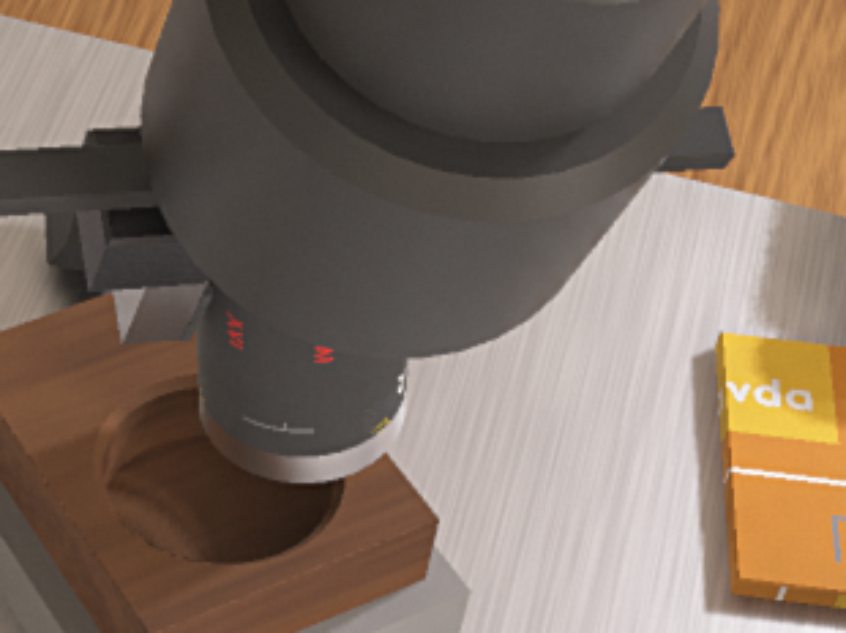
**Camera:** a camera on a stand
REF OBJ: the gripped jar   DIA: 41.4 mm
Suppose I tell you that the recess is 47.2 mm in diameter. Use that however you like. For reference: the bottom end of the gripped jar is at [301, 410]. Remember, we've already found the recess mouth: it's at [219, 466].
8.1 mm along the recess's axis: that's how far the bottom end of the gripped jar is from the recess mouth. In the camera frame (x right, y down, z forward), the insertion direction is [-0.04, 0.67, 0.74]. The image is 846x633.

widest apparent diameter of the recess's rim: 233 px
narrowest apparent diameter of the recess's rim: 174 px
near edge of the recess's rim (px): [204, 555]
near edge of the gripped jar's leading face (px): [292, 481]
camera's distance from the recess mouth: 51.3 cm
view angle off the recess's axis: 41.2°
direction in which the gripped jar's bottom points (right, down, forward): [0.07, 0.66, 0.75]
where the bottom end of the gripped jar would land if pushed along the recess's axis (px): [297, 437]

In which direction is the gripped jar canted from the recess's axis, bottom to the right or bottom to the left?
right

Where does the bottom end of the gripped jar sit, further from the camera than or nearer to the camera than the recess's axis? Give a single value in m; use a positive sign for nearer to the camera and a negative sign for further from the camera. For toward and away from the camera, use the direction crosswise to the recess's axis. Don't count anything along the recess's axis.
-0.0111

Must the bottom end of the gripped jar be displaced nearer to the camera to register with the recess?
yes
